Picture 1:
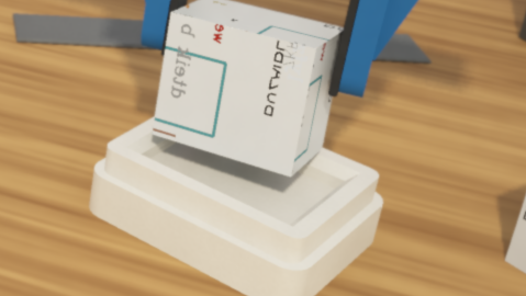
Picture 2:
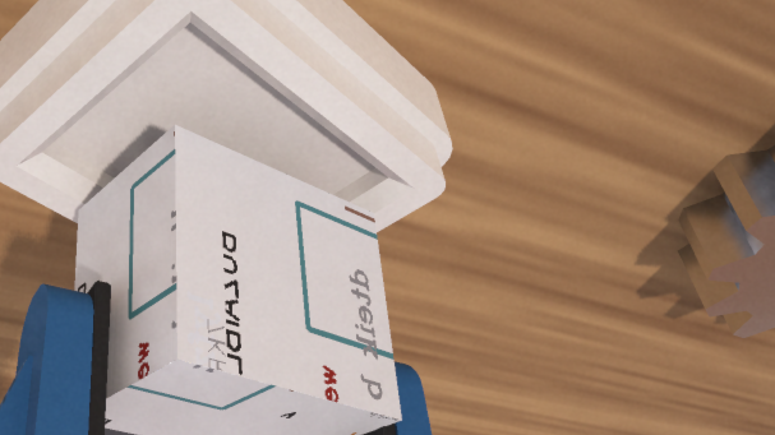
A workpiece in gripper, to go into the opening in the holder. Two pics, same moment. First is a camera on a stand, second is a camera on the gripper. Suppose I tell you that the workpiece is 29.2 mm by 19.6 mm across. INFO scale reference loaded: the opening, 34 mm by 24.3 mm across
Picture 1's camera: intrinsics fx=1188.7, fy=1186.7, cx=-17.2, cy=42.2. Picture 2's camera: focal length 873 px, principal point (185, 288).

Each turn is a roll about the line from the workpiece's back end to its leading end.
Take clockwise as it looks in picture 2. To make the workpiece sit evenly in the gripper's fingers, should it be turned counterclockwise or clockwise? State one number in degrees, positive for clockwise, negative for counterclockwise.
-11
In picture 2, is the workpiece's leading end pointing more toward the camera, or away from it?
Away
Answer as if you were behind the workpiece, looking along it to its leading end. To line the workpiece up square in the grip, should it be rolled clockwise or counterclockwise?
Counterclockwise
